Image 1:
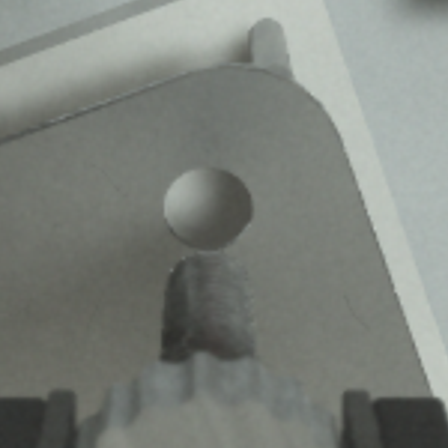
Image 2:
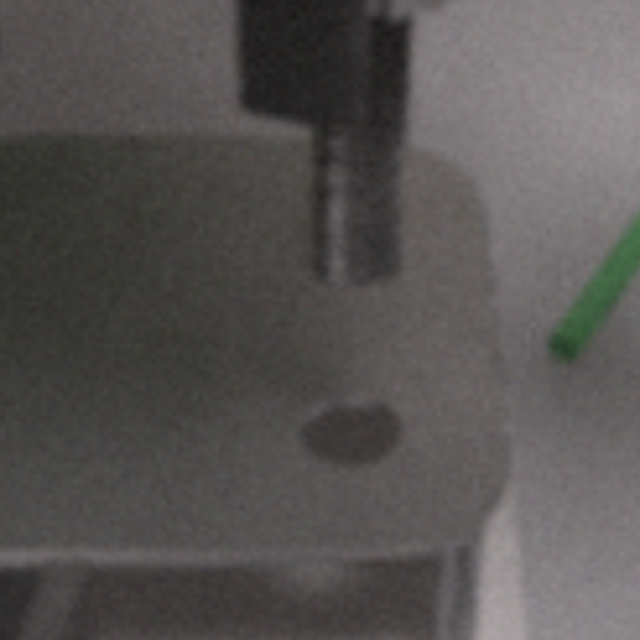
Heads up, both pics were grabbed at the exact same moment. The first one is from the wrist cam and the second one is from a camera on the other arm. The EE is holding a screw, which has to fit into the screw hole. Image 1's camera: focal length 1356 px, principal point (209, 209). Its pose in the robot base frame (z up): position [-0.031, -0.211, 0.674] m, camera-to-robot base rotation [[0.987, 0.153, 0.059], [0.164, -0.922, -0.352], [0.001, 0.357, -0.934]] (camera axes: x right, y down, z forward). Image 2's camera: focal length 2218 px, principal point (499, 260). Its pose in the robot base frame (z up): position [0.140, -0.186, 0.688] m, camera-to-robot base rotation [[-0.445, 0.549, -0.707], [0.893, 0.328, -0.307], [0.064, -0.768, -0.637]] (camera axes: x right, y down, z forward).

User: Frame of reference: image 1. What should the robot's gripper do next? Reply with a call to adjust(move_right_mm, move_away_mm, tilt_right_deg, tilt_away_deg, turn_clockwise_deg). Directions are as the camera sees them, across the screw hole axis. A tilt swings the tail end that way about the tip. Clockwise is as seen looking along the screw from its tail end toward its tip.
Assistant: adjust(0.0, 0.0, 0, 0, 0)
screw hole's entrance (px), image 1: (208, 209)
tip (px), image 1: (208, 289)
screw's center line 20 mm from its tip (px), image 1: (209, 374)
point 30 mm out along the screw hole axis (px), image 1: (208, 309)
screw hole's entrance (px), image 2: (351, 430)
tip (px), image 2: (356, 263)
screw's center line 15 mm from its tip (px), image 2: (359, 151)
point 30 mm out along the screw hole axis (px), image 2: (357, 225)
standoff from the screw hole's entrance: 24.8 mm
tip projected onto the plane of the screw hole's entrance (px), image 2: (351, 430)
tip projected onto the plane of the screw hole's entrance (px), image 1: (208, 209)
